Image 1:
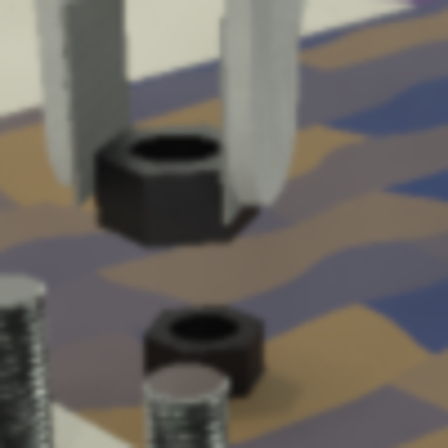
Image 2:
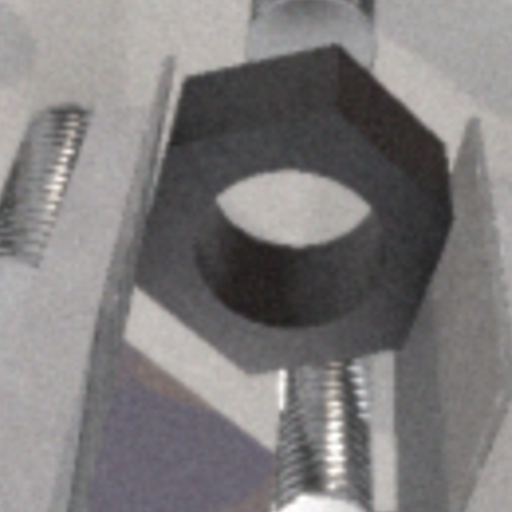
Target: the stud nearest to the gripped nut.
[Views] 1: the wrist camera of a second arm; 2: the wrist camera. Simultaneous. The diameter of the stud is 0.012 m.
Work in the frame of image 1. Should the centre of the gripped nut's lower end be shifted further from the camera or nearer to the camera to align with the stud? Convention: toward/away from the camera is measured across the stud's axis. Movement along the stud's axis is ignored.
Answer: Nearer
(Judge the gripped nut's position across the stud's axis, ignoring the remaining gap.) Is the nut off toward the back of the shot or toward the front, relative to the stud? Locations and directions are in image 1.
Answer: Toward the back
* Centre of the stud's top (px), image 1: (185, 381)
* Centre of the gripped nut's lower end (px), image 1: (178, 221)
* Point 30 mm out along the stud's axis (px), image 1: (178, 175)
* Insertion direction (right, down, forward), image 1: [0.01, 0.86, 0.51]
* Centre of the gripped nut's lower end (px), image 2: (295, 173)
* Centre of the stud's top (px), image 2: (310, 53)
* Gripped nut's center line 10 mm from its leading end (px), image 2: (290, 251)
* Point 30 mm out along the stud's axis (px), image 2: (298, 252)
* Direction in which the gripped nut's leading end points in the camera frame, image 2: [0.05, -0.43, 0.90]
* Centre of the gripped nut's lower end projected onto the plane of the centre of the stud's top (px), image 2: (305, 33)
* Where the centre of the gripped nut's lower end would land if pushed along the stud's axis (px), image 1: (183, 375)
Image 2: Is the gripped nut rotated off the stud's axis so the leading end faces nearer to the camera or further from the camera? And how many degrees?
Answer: 1 degree further
